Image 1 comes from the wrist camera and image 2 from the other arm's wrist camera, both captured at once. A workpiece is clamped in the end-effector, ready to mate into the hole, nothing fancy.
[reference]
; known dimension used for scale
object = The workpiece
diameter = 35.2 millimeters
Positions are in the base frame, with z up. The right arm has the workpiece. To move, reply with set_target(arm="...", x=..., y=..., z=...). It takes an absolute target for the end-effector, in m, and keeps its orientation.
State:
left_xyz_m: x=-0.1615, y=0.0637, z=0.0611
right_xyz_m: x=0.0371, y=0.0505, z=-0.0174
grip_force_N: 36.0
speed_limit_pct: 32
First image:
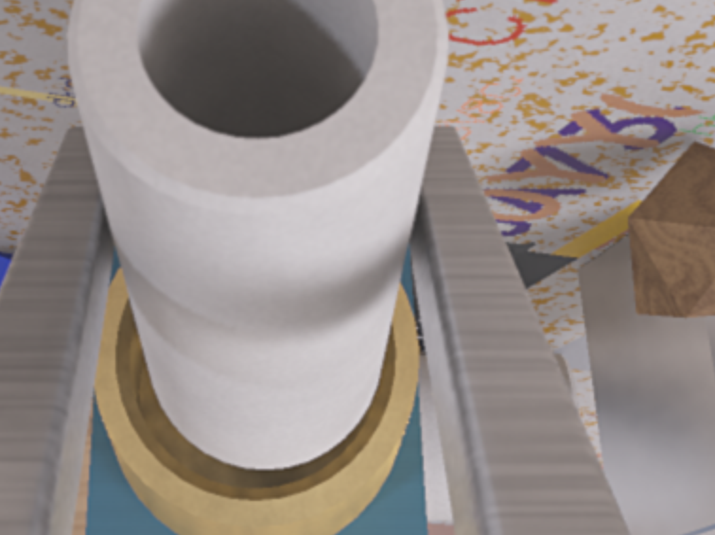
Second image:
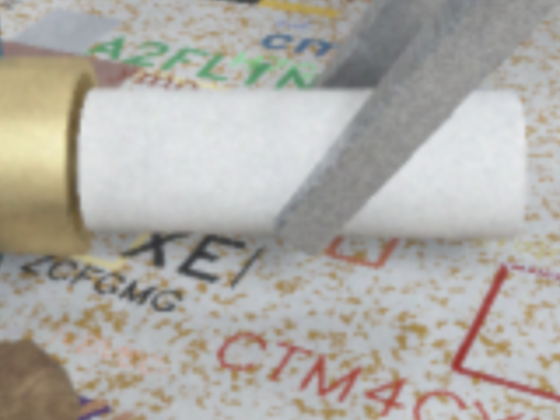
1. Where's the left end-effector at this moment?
x=-0.1615, y=0.0637, z=0.0611
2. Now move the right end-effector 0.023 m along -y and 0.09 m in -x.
set_target(arm="right", x=-0.0529, y=0.0275, z=-0.0174)
